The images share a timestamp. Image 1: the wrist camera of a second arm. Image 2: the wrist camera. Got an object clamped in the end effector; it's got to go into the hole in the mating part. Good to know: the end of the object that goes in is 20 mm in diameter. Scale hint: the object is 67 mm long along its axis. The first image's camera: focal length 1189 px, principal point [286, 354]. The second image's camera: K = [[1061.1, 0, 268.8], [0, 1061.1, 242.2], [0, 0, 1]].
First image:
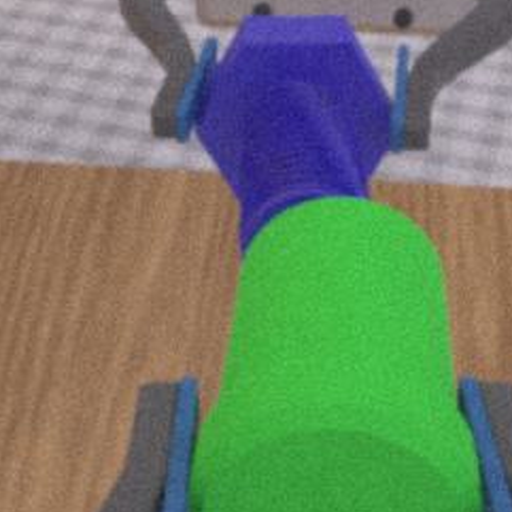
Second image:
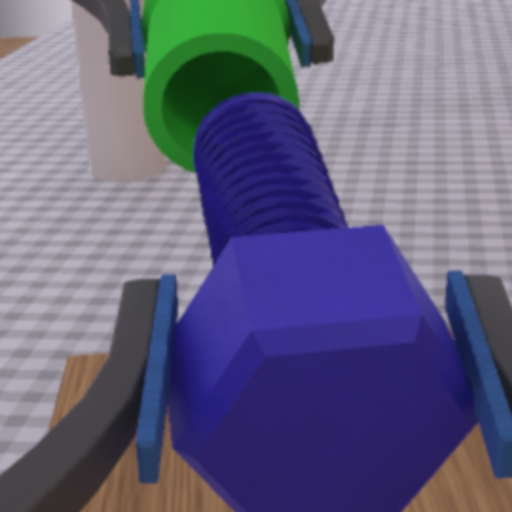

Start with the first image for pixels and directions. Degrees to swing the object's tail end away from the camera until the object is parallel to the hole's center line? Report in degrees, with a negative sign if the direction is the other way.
-4

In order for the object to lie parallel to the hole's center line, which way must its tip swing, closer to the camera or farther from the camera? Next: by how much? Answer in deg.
Farther, 4°

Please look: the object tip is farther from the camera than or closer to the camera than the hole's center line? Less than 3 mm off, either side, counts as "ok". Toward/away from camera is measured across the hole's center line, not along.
ok

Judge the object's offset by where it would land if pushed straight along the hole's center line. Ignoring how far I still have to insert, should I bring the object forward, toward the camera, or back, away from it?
I should bring it forward.

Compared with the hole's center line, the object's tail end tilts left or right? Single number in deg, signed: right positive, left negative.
-5

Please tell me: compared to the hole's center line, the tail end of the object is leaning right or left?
Left

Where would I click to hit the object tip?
[309, 254]

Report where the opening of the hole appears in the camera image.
[341, 288]

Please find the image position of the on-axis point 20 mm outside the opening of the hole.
[344, 215]

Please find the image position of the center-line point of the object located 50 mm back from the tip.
[297, 127]

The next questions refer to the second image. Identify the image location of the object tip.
[252, 144]

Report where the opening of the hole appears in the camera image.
[221, 107]

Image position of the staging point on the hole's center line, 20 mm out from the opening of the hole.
[225, 161]

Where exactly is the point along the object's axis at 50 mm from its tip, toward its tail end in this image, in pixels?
[308, 344]

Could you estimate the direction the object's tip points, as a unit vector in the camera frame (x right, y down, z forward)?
[-0.15, -0.57, 0.81]

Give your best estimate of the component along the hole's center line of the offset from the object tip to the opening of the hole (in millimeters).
11.3 mm

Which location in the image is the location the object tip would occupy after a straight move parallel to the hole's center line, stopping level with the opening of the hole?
[248, 115]

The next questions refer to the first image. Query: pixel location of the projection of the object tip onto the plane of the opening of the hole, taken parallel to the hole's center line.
[306, 297]

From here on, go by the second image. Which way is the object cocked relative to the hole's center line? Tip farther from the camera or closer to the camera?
Closer

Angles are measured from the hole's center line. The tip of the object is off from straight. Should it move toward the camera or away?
away

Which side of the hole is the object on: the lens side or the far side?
the far side

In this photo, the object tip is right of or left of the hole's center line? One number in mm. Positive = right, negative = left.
+4.5

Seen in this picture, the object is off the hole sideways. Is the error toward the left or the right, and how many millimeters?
Toward the right, 4.5 mm
